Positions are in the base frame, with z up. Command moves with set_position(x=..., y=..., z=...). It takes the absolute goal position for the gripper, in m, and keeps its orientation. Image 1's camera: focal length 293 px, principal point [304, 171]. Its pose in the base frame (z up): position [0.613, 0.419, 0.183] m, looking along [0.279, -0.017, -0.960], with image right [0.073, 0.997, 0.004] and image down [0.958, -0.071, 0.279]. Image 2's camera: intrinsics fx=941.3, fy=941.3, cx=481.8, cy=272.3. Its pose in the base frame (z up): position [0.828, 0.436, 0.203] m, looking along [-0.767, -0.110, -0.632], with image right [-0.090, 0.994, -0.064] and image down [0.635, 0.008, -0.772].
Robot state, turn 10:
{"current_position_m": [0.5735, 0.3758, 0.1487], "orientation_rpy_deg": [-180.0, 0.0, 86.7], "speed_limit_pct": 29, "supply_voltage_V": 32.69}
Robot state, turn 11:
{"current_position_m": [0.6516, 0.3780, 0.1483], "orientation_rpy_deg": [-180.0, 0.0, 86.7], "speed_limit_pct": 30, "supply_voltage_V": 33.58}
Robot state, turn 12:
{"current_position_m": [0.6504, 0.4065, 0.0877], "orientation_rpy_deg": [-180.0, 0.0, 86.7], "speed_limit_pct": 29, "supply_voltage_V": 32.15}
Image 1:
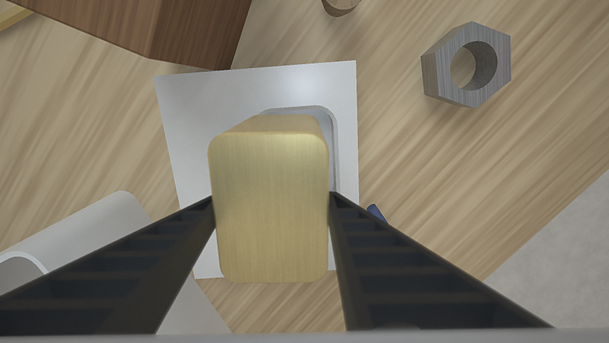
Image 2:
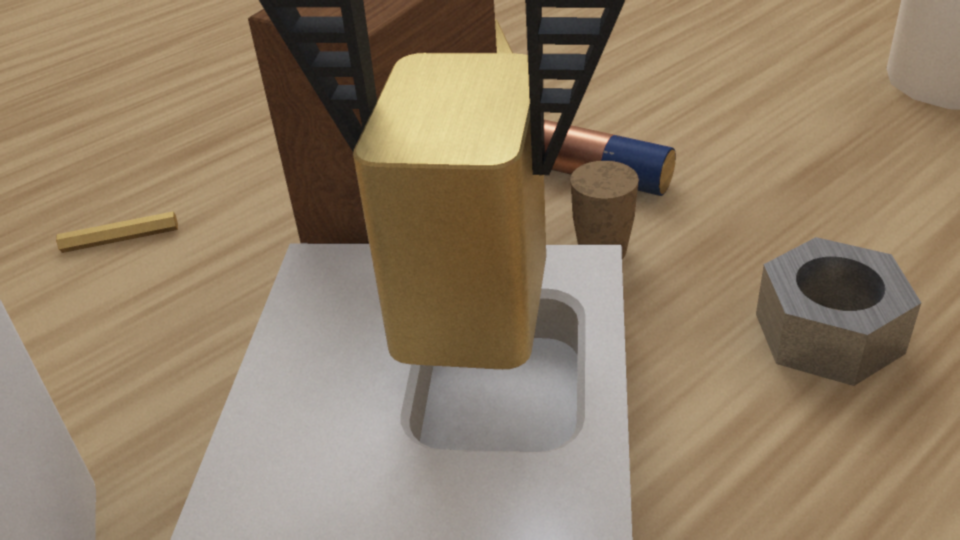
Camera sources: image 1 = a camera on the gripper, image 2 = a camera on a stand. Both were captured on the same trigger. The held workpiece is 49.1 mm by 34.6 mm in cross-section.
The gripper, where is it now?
[0.6504, 0.4065, 0.0877]
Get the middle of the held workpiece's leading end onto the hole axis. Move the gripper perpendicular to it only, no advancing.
set_position(x=0.6542, y=0.4124, z=0.0877)
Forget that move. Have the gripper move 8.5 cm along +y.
set_position(x=0.6504, y=0.4915, z=0.0877)
